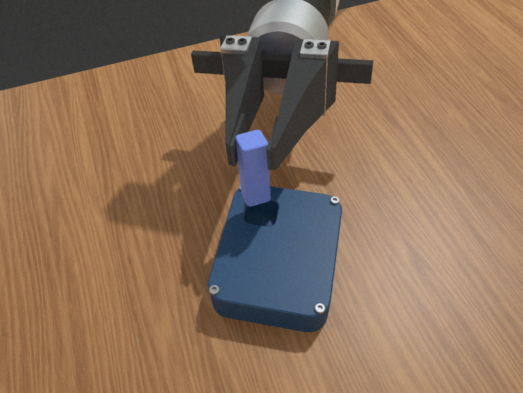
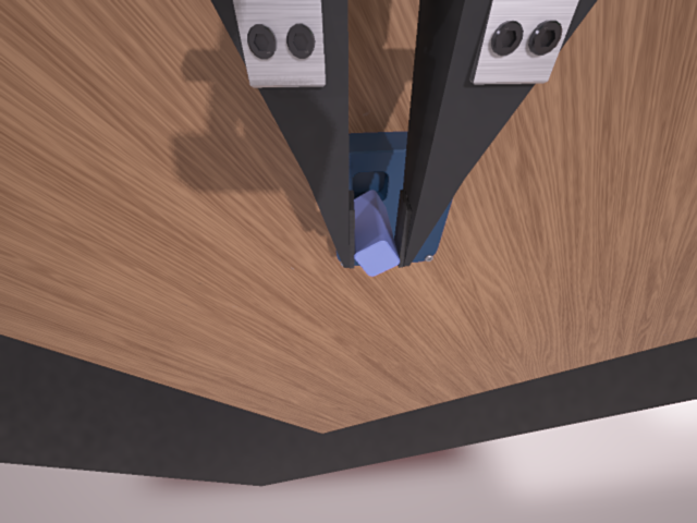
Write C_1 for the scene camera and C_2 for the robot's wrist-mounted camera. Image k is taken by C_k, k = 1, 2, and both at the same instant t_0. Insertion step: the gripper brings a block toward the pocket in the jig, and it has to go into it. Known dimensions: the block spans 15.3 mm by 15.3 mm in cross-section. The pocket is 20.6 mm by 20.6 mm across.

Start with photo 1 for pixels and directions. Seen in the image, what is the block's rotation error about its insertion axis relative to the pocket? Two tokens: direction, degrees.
anticlockwise 32
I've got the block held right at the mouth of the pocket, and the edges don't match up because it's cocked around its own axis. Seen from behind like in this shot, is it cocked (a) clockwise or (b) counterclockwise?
b
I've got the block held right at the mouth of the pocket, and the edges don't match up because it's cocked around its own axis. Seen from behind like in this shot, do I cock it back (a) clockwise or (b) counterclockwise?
a
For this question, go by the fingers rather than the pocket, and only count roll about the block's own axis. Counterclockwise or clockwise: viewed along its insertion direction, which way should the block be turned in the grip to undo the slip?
It should be turned clockwise in the grip.
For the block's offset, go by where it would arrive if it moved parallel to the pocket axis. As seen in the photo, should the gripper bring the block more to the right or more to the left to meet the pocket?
It should bring it more to the right.
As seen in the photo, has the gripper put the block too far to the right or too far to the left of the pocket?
It has put it too far to the left.
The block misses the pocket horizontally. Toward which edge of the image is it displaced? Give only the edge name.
left
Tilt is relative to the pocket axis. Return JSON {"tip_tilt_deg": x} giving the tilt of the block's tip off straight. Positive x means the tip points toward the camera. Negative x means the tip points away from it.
{"tip_tilt_deg": 7}
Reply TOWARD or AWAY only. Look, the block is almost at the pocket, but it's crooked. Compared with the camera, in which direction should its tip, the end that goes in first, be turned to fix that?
AWAY
